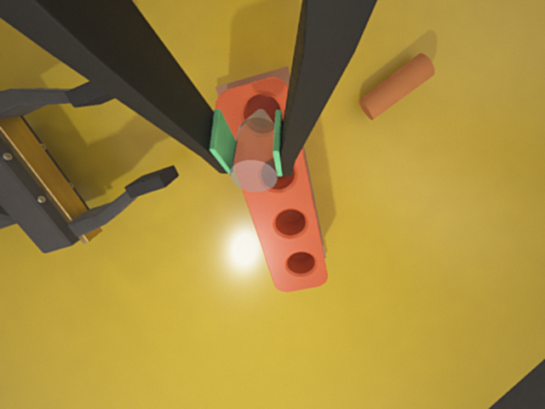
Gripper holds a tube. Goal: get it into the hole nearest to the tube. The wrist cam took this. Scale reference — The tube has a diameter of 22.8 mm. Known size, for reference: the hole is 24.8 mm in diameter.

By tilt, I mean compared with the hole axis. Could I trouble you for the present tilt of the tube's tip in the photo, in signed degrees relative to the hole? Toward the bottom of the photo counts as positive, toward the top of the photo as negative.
-27°
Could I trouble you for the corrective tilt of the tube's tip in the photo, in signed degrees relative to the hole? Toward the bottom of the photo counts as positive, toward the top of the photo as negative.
+27°
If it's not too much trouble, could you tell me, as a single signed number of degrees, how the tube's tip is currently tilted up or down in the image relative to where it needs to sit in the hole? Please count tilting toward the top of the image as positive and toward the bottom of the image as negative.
+27°
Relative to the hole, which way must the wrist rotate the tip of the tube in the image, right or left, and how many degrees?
Left, 2 degrees
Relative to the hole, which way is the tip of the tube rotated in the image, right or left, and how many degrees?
Right, 2 degrees
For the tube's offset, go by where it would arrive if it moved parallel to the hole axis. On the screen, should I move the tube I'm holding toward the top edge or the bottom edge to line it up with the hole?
bottom
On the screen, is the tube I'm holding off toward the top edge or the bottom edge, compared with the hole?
top
